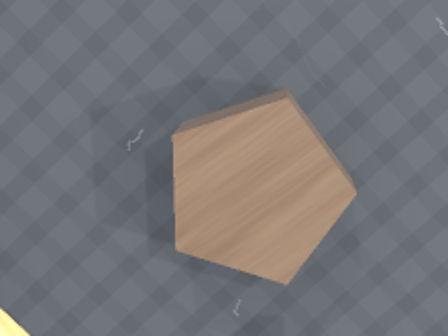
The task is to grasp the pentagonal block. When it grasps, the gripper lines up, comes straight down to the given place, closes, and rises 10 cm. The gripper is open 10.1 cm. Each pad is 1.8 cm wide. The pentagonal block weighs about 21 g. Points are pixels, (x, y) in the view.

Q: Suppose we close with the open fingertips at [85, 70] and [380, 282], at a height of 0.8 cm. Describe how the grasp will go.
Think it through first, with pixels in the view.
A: Way in: clear.
The fingers overlap it by 1.3 cm from their tips.
Width at the pads: 4.7 cm
Once gripped, the pads press on it head-on.
Weight: about 21 g
Center of mass: [257, 184], 0.3 cm horizontally from the middle of where it's gripped
The pads can hold that.
Answer: It's held firmly, and lifts cleanly.
